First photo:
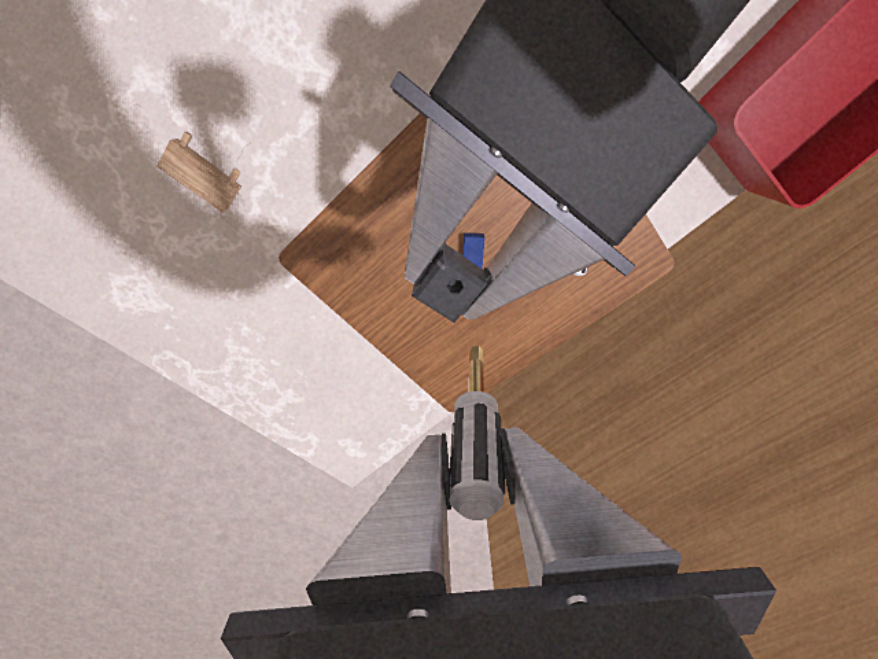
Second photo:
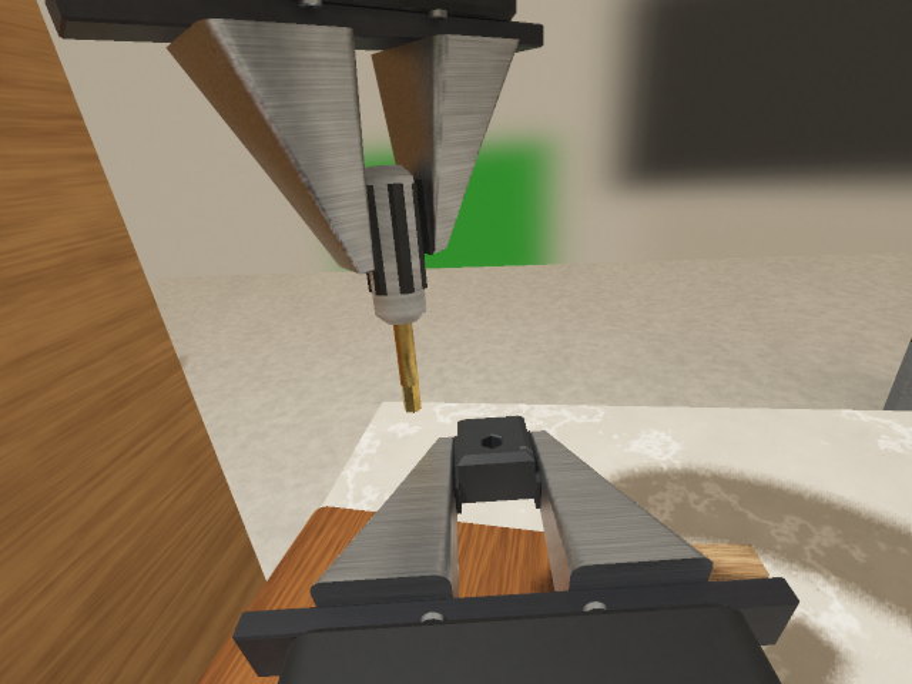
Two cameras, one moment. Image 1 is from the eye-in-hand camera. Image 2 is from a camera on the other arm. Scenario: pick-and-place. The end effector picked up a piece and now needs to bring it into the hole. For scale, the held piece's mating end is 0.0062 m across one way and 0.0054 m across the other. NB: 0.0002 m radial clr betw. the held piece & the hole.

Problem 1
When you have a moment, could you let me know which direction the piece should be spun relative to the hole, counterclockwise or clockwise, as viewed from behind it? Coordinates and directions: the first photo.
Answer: Clockwise
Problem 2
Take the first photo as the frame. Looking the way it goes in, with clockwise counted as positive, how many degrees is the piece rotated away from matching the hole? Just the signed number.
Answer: -20.4
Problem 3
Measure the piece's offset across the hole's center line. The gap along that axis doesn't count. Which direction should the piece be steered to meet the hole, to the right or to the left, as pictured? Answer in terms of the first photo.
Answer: It should be steered to the left.
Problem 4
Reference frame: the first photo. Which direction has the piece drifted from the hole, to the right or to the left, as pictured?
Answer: It has drifted to the right.
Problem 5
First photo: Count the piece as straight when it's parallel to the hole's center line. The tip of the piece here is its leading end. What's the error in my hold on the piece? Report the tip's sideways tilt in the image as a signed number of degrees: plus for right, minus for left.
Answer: 3.4°
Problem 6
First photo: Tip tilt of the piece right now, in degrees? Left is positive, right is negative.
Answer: -3.4°
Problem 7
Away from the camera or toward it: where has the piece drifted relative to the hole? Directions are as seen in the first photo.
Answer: Away from it
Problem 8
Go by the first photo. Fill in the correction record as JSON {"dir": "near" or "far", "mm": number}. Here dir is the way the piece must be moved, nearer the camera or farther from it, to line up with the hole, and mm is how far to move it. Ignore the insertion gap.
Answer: {"dir": "near", "mm": 31.1}
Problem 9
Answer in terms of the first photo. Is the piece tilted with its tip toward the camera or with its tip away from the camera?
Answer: It's tilted 3.8° with its tip toward the camera.
